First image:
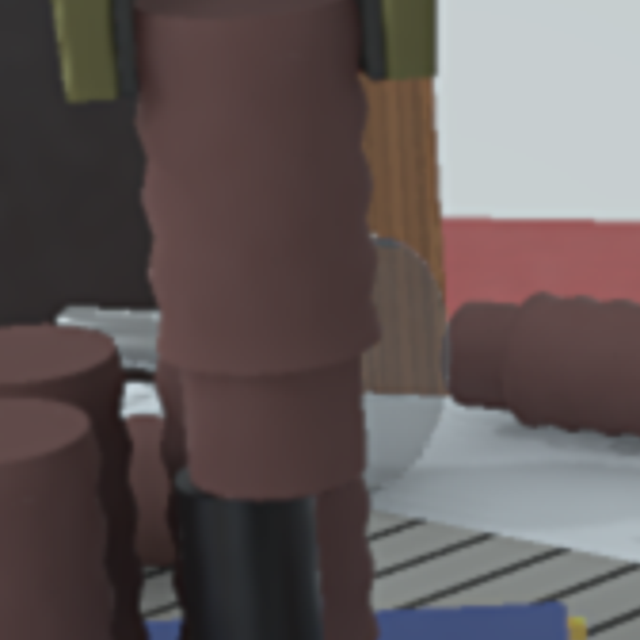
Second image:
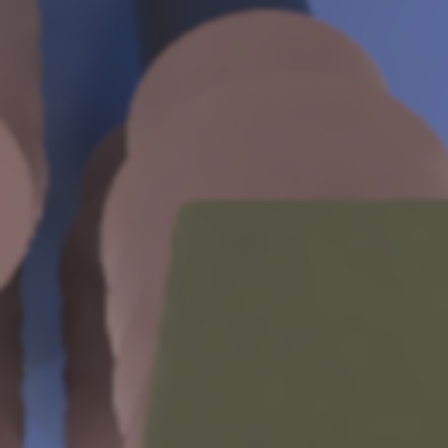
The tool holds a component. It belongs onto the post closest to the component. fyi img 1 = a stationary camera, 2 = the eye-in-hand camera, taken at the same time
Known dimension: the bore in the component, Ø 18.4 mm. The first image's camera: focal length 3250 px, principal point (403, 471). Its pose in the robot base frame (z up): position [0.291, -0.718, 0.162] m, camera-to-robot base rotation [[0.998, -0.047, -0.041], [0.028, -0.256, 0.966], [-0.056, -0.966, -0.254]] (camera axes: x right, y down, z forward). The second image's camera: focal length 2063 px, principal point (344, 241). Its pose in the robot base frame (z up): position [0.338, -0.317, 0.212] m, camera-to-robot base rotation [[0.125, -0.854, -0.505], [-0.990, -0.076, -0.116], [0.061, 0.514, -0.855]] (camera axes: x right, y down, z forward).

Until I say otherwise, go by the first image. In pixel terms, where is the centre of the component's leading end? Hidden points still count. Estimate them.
(279, 470)
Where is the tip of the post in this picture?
(243, 475)
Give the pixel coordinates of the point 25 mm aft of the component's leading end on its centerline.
(264, 275)
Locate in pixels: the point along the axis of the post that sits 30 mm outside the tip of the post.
(224, 240)
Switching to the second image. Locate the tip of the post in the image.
(256, 175)
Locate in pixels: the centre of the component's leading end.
(261, 130)
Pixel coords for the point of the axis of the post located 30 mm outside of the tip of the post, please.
(301, 381)
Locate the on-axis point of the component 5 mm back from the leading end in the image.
(267, 160)
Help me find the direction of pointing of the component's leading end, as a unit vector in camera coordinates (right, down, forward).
[-0.14, -0.52, 0.84]
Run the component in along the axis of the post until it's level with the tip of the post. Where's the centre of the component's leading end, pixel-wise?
(260, 128)
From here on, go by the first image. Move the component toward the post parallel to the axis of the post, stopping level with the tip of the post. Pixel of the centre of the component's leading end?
(279, 473)
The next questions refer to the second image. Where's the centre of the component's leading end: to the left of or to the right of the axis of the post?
Right
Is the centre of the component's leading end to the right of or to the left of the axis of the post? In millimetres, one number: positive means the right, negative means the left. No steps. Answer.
1.2
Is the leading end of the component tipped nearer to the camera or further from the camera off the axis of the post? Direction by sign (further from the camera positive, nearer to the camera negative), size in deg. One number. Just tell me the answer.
0
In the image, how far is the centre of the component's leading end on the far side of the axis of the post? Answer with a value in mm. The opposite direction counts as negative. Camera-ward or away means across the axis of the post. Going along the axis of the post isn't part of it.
-4.3
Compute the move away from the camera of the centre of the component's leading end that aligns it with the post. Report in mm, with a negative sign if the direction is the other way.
4.3
